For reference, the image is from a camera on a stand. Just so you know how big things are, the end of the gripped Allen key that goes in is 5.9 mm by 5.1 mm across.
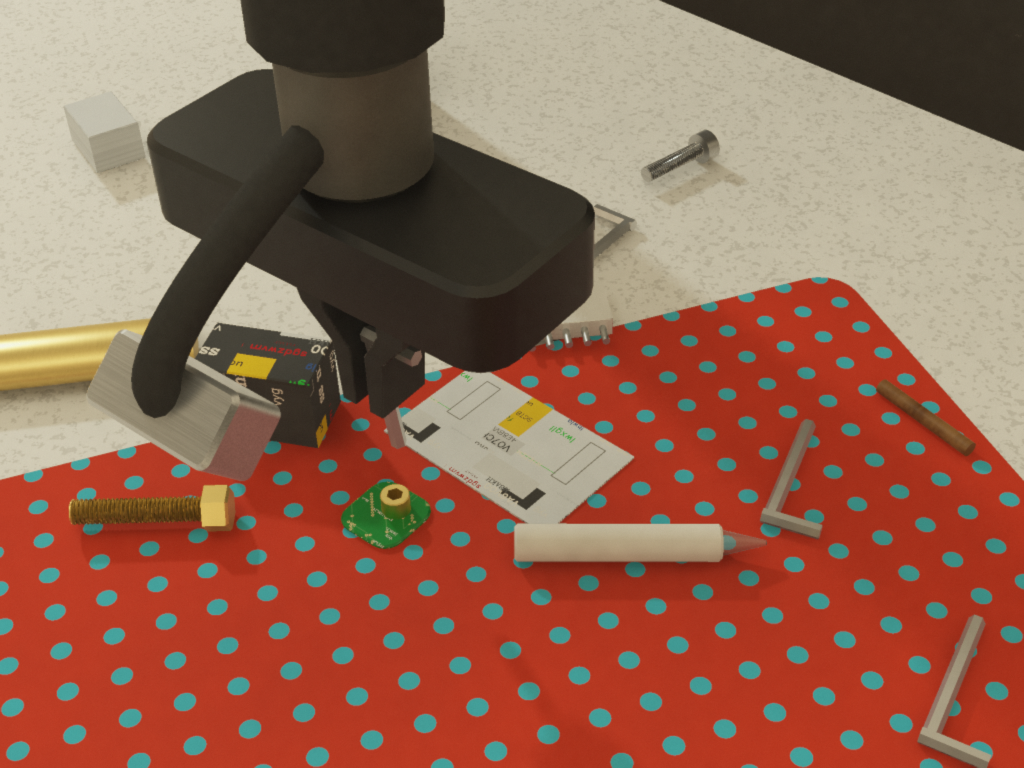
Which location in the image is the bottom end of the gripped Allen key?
(399, 443)
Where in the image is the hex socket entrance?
(394, 494)
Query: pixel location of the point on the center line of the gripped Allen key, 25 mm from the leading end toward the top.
(387, 397)
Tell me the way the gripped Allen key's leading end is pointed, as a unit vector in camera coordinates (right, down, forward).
[0.11, 0.67, 0.73]
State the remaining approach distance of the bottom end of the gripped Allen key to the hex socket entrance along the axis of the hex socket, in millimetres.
30.4 mm
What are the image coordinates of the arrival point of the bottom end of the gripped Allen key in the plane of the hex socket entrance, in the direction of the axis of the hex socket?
(404, 501)
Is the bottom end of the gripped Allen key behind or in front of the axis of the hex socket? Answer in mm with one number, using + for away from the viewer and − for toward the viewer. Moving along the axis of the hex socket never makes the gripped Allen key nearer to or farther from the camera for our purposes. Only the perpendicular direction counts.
-4.5
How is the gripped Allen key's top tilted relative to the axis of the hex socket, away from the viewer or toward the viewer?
Toward
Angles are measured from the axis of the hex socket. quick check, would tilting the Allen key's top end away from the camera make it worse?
no
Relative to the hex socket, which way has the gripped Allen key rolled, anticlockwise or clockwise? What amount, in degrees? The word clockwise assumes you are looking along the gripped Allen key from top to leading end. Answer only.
1° anticlockwise
